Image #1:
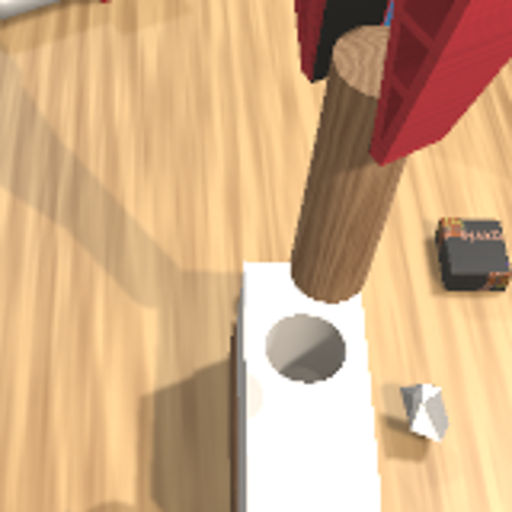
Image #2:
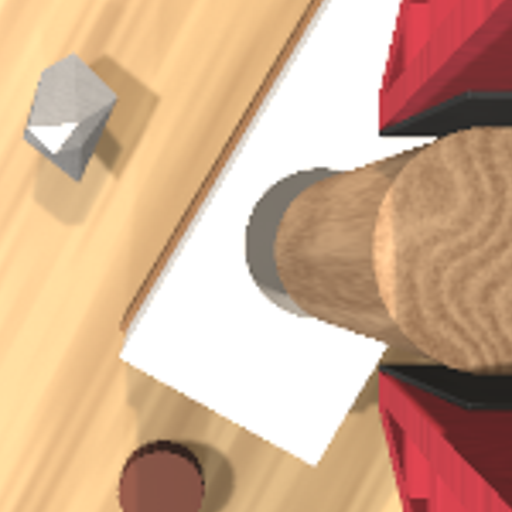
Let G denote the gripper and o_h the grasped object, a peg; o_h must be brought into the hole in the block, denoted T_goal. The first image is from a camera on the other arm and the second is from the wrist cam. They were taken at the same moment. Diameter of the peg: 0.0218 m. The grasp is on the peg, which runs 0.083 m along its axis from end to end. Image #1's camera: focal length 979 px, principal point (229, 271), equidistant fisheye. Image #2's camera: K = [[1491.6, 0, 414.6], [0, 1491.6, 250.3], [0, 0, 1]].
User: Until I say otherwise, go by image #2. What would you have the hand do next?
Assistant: Swing the peg's tail end 3 degrees left and 5 degrees toward the bottom of the picture, pivoting on its tip. Move the peg 2.7 mm toward the bottom of the picture. Then push it straight in.
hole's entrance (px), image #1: (305, 347)
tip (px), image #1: (328, 269)
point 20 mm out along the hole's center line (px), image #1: (313, 311)
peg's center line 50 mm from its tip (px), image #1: (358, 157)
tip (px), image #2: (351, 250)
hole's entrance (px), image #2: (320, 244)
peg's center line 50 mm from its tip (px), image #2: (421, 250)
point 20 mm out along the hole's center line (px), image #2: (331, 254)
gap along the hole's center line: 43.8 mm
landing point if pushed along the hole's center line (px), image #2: (324, 228)
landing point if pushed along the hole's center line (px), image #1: (308, 355)
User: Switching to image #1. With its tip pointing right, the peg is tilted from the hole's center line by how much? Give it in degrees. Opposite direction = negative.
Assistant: -2
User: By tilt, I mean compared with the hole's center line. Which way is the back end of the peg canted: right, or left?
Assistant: It's canted right.
